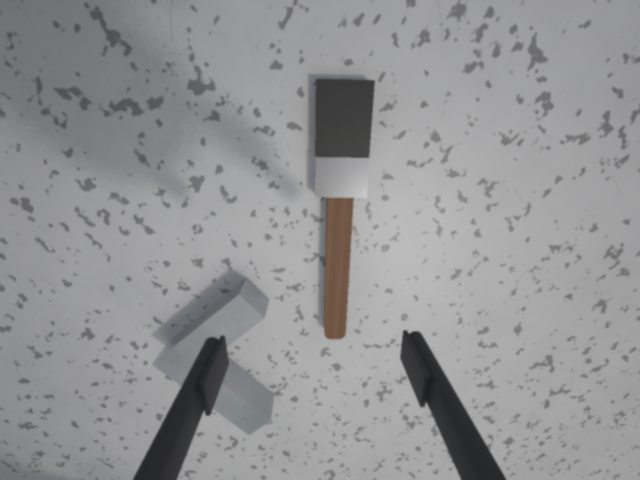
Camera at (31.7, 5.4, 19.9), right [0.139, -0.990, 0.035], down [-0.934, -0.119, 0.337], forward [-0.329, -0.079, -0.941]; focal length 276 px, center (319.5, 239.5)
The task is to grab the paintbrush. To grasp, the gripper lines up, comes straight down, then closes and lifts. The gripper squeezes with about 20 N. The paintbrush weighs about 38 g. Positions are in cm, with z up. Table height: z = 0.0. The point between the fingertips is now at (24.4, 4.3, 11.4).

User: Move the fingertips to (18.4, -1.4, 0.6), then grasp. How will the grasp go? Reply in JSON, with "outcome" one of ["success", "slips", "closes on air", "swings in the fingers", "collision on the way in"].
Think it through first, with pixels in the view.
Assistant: Open fingertips: (331, 320) and (409, 318)
Their height above the table: 0.6 cm
Way in: a finger hits the paintbrush at (331, 318).
Answer: {"outcome": "collision on the way in"}
